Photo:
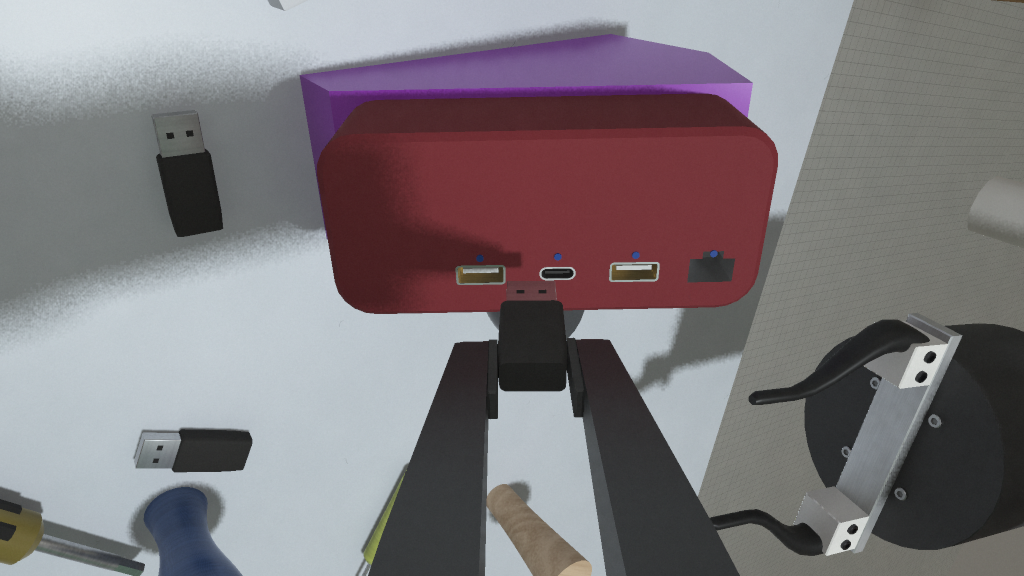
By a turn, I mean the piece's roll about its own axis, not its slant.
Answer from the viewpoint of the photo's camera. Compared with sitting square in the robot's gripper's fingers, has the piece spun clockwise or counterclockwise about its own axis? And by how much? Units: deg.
0.0 degrees

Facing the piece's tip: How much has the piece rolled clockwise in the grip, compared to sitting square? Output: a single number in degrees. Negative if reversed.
0.0
